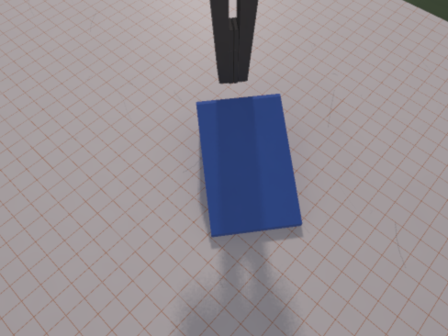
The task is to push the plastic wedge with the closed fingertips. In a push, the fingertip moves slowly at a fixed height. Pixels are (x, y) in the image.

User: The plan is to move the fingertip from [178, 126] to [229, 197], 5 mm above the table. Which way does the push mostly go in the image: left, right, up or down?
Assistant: down

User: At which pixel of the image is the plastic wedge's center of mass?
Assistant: [244, 152]

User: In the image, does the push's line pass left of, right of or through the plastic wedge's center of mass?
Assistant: Left of it

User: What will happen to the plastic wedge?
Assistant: It slides, and turns counterclockwise by about 15° (seen from above).
